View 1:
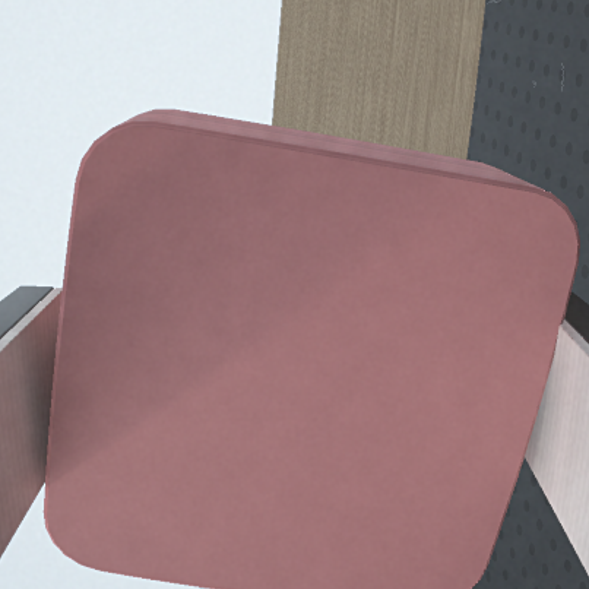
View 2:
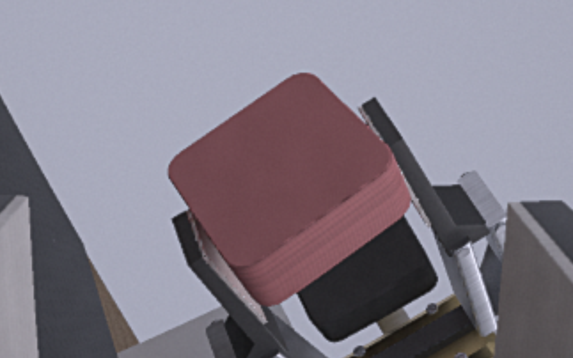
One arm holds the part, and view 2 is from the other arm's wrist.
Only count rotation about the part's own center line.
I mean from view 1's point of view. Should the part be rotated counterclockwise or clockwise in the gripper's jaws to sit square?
Counterclockwise

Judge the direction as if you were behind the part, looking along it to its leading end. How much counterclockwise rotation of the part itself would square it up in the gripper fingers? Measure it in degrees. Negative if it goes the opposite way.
+10

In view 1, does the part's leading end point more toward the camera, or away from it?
Away

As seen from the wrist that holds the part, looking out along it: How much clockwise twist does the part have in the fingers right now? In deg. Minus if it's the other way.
+10

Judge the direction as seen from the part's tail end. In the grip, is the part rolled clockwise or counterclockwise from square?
Clockwise
